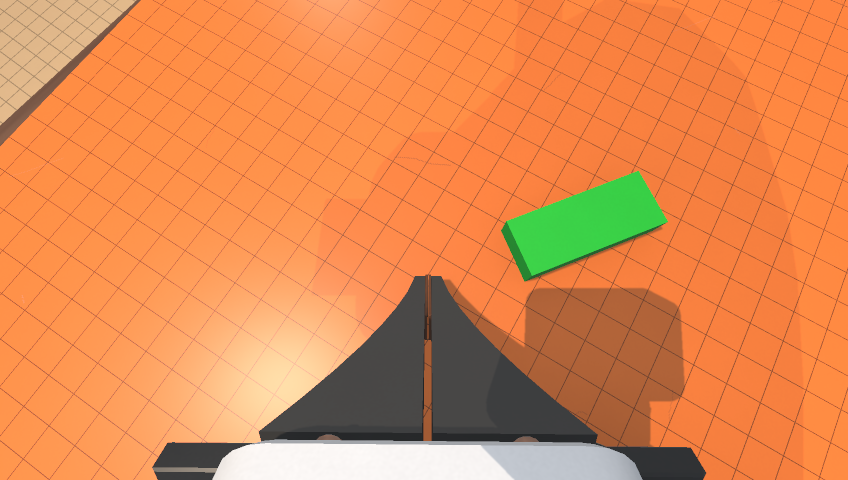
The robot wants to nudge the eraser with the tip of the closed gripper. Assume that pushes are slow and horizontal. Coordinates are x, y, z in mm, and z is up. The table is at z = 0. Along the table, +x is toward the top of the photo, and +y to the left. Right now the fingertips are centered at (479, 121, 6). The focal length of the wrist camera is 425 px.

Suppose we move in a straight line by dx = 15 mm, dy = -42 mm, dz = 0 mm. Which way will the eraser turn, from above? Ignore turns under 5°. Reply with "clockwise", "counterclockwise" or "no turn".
no turn

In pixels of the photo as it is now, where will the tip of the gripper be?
(545, 244)
